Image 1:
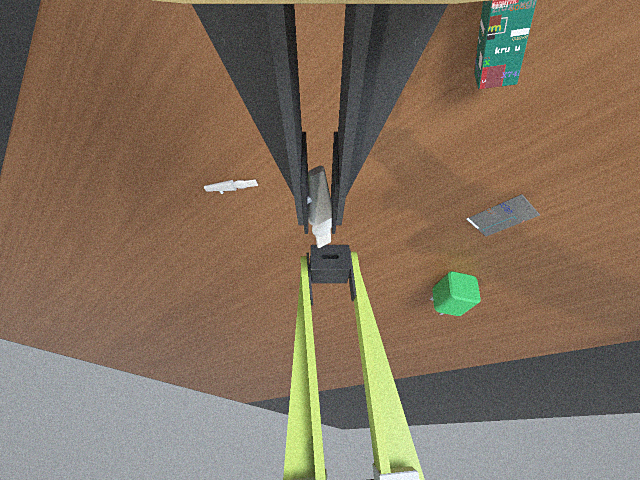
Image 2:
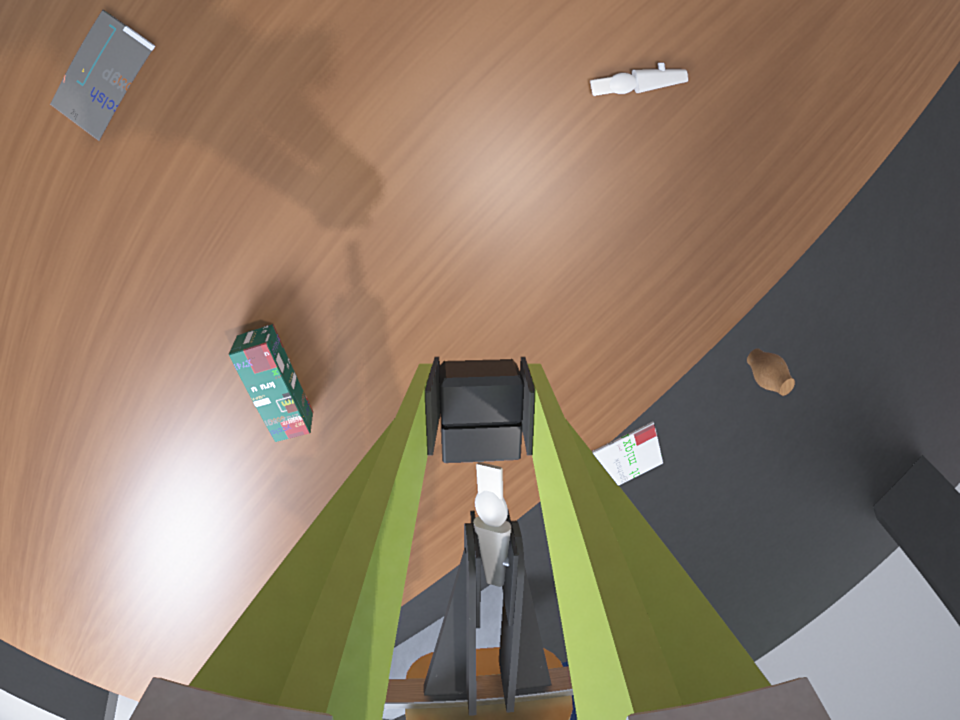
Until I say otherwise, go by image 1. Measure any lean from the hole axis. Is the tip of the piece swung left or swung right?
It's swung right.

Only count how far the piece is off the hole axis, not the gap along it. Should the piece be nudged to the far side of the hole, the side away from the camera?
No

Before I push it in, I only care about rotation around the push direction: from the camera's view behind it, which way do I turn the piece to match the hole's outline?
Clockwise

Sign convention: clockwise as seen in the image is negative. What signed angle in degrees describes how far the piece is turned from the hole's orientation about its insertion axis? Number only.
29.0

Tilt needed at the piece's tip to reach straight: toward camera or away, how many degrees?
Away, 4.6°

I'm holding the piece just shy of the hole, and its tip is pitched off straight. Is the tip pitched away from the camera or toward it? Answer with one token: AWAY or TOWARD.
TOWARD

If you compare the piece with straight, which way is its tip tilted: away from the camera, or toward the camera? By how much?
Toward the camera, 4.6 degrees

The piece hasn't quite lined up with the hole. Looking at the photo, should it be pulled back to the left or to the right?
It should be pulled back to the right.

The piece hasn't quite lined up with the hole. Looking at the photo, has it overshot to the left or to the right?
It has overshot to the left.

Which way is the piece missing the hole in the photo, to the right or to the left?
It's missing it to the left.

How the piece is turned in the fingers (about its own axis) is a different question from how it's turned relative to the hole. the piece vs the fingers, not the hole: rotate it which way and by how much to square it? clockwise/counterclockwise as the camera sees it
clockwise, 28.9°

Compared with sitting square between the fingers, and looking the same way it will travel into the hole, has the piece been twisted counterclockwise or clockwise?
counterclockwise

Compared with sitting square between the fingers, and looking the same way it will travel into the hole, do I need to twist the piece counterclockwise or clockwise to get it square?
clockwise
